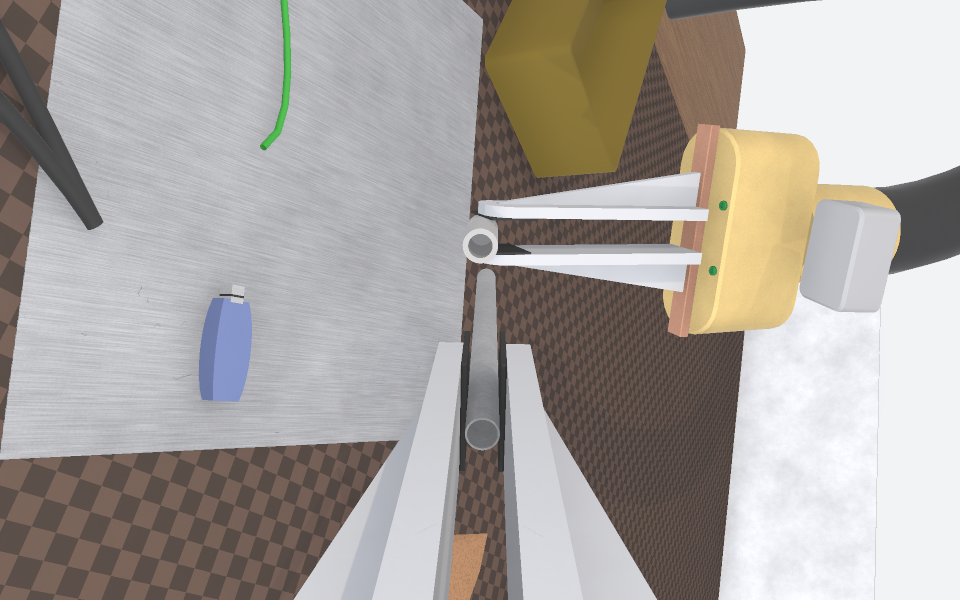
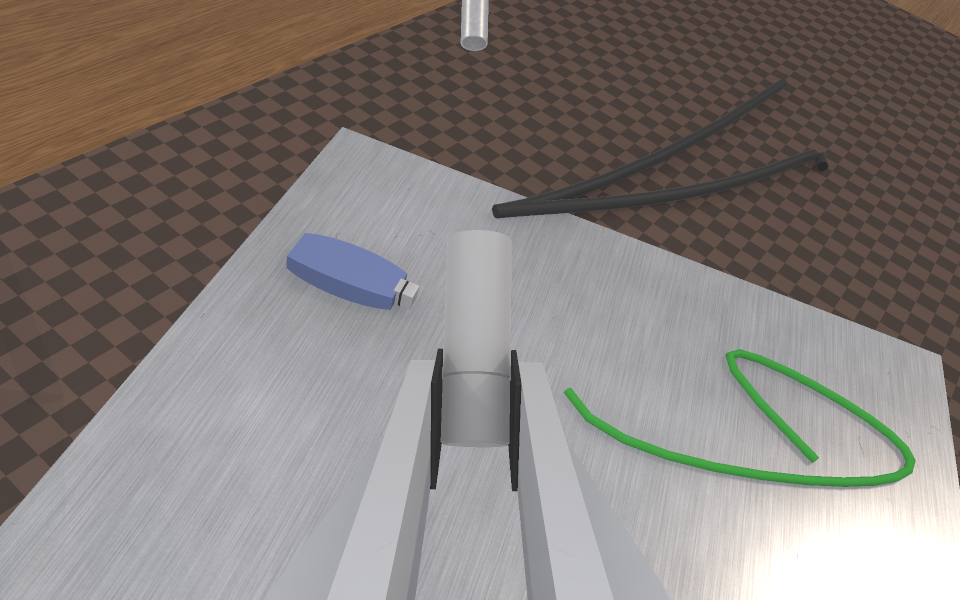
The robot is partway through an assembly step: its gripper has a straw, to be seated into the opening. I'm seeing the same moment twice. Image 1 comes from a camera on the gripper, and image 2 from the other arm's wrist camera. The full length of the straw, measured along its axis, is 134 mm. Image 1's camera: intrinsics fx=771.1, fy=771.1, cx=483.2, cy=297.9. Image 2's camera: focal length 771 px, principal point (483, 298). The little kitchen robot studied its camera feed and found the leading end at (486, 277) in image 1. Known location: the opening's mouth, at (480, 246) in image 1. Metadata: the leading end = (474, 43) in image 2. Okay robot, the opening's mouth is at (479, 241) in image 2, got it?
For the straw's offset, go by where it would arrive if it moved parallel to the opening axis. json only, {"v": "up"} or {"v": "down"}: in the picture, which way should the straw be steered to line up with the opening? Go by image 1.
{"v": "up"}
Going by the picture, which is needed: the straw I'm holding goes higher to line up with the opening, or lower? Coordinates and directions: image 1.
higher
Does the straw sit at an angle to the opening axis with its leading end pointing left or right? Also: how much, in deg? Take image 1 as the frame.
0 degrees
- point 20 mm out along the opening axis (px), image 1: (479, 255)
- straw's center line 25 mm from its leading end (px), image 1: (485, 294)
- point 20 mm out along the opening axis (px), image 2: (481, 159)
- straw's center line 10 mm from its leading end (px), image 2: (475, 6)
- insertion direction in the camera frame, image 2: [-0.02, 0.97, -0.25]
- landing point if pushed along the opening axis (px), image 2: (469, 236)
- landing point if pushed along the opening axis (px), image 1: (487, 252)
